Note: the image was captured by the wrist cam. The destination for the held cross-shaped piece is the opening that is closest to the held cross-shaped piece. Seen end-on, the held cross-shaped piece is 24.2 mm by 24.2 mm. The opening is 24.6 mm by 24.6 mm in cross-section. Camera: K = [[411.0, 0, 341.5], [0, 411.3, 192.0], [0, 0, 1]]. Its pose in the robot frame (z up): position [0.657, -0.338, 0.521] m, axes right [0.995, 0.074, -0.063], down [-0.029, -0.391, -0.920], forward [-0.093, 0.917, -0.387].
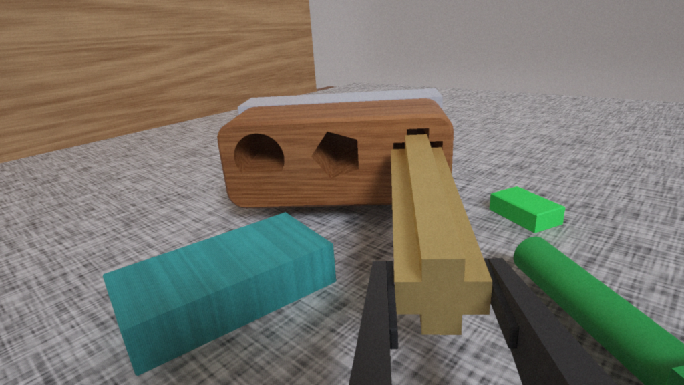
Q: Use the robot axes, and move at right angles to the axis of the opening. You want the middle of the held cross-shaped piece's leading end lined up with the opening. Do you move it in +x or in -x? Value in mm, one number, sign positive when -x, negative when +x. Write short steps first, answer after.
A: Move right ≈ 1.7 mm, along [0.96, 0.00, 0.28]
Move away from the camera ≈ -0.6 mm, along [0.28, 0.00, -0.96]
x: 1.7 × 0.96 + -0.6 × 0.28 = 1.5 mm
So: -1.5

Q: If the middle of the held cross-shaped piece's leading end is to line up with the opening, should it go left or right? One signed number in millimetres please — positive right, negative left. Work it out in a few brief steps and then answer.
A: Tip at (415, 158), opening at (417, 152)
Gap along the axis ≈ 6.7 mm
Pushed straight in, it lands at (414, 154)
Its miss has a component of 3.5 px left
Scale that way ≈ 2.01 px/mm
Offset = 3.5 / 2.01 = 1.7 mm
So: 1.7

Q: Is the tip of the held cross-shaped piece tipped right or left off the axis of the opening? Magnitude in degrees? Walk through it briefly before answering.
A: Tip at (415, 158)
50 mm back along its center line: (424, 203)
If it were straight, that would be at (427, 200)
The difference has a component of 4.3 px left
At about 2.66 px/mm, that's 4.3 / 2.66 = 1.6 mm
Its rear end leans asin(1.6 / 50) = 2° that way, so its tip points right
So: right, 2 deg

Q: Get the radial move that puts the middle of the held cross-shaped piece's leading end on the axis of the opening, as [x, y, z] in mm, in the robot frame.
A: [1.5, 0.0, 1.1]

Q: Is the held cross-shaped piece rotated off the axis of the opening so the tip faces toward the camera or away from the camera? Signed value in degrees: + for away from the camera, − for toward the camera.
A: -1

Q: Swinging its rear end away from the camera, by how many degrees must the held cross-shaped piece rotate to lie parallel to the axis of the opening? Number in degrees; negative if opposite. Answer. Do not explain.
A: -1

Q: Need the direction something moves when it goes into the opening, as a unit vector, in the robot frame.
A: [0.00, 1.00, 0.00]

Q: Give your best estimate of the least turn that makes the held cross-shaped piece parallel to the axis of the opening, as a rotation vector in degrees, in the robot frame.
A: [-1, 0, 2]

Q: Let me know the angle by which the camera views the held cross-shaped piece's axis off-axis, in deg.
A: 20 deg

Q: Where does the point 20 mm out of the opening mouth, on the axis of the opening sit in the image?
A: (421, 165)

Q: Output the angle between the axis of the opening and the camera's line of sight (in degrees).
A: 18 deg

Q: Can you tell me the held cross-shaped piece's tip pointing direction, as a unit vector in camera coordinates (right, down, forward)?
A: [0.10, -0.41, 0.91]
